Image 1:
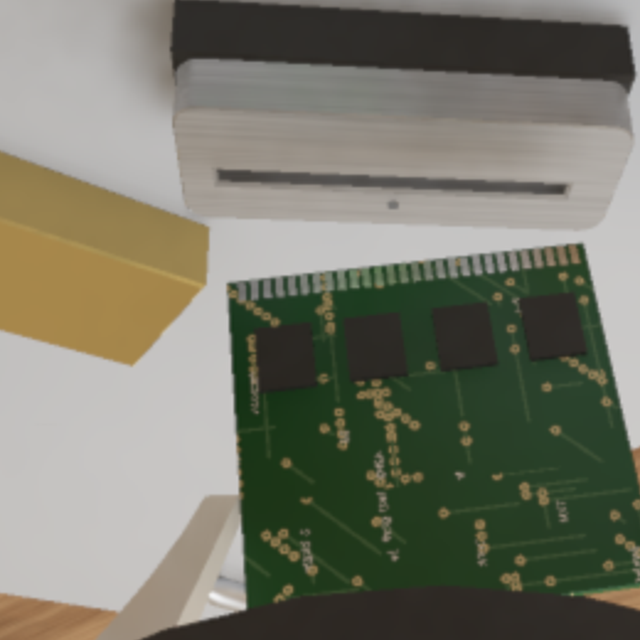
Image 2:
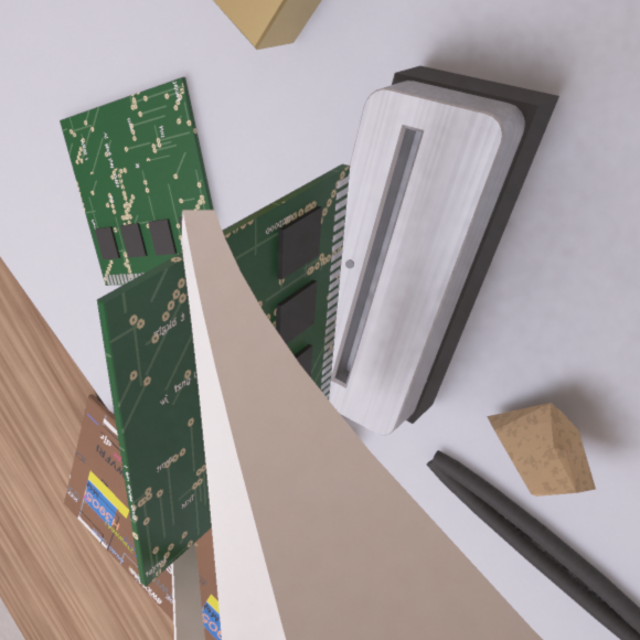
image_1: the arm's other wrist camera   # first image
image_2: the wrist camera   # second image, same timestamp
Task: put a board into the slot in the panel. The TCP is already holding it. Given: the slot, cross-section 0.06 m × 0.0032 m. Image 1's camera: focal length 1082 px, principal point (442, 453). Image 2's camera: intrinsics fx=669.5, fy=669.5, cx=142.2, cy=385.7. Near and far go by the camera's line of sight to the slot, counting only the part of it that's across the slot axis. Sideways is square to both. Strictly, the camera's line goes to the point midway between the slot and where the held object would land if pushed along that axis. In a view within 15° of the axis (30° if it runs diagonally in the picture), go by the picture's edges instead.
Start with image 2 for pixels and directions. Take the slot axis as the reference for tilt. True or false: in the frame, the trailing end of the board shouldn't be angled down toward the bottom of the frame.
True
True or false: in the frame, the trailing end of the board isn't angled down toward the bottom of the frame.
False
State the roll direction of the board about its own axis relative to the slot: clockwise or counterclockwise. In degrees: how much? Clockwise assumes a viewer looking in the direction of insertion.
Counterclockwise, 7°
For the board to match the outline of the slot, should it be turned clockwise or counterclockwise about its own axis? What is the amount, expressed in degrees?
Clockwise, 7°
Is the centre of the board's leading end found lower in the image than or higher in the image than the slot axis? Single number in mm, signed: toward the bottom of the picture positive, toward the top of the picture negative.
2.4
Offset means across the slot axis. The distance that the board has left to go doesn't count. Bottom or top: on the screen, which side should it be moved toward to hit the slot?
top
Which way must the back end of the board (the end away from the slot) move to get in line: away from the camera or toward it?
Toward it
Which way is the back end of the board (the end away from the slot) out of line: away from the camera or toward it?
Away from the camera
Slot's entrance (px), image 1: (395, 185)
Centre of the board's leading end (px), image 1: (406, 264)
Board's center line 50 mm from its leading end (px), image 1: (448, 551)
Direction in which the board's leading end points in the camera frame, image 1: [-0.13, -0.90, 0.42]
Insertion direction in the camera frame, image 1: [-0.05, -0.90, 0.43]
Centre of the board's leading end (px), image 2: (334, 308)
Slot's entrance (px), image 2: (370, 272)
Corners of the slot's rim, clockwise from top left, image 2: (404, 128), (419, 133), (344, 385), (333, 379)
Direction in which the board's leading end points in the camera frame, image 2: [0.70, -0.48, 0.53]
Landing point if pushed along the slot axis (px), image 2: (377, 280)
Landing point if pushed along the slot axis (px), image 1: (403, 177)
